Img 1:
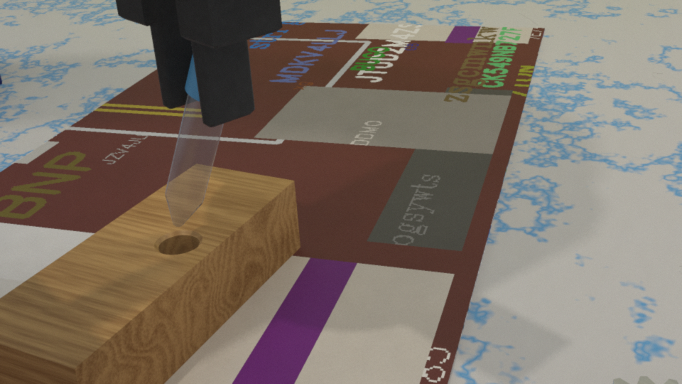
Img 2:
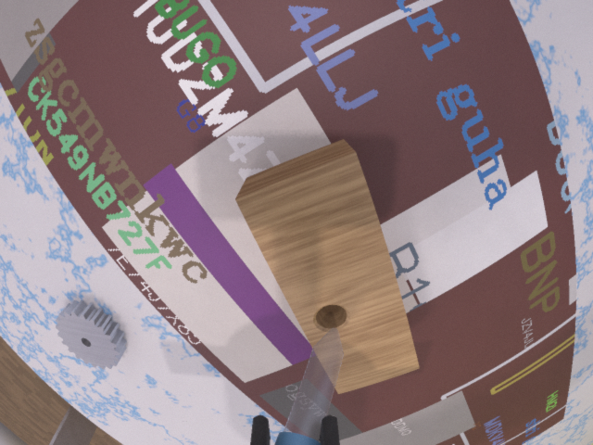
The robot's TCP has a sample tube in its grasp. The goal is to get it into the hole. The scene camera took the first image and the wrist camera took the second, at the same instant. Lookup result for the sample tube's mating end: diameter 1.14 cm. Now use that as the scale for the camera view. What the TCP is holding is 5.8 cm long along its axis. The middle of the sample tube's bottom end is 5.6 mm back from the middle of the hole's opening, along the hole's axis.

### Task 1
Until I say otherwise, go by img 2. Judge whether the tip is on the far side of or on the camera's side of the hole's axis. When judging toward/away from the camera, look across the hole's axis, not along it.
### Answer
far side
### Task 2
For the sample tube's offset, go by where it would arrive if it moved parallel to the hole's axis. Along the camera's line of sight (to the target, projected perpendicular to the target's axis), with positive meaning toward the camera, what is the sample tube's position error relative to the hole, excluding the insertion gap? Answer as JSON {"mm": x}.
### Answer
{"mm": -1}
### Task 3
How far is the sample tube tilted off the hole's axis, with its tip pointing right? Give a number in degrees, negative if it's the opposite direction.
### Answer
19
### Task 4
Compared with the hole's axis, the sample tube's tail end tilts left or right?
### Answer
left
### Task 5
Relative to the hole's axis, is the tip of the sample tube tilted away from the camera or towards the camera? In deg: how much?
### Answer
9 degrees towards
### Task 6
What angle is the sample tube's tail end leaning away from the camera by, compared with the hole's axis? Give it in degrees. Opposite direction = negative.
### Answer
9
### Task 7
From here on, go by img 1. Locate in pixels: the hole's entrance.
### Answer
(178, 242)
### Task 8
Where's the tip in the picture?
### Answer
(177, 224)
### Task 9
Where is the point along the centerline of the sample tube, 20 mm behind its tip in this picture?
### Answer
(191, 169)
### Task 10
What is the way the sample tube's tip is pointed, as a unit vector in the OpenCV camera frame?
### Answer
[-0.30, 0.81, 0.51]
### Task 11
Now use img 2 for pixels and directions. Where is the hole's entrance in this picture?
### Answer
(331, 318)
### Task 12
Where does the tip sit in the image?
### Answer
(334, 330)
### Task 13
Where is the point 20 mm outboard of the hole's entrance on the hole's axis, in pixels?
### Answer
(336, 354)
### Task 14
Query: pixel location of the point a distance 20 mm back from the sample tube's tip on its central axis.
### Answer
(321, 374)
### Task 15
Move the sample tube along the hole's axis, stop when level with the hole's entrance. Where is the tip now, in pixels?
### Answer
(333, 320)
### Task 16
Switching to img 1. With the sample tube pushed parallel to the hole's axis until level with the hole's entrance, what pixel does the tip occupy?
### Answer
(180, 240)
